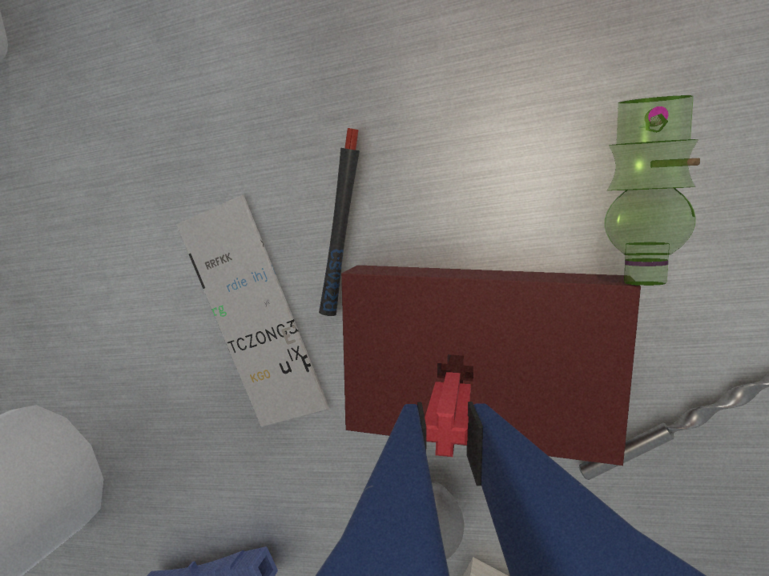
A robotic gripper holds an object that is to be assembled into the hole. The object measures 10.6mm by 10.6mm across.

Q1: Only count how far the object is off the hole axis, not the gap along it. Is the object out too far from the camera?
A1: Yes

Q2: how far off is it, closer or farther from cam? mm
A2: farther, 1.0 mm

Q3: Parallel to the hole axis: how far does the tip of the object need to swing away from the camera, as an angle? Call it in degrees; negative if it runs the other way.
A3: -7

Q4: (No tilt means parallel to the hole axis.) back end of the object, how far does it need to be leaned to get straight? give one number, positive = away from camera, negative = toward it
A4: +7°

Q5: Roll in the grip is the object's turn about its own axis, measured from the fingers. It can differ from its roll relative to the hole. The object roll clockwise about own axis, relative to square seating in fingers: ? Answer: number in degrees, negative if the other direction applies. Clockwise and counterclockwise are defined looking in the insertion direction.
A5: 1

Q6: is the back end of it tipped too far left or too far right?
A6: right

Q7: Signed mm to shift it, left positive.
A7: 1.1 mm

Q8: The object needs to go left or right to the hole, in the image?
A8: Left
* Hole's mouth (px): (455, 372)
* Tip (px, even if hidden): (452, 389)
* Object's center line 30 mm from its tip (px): (446, 425)
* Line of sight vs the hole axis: 23°
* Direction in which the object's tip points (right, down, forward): [0.18, -0.11, 0.98]
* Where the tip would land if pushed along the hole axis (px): (457, 376)
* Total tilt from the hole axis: 7°
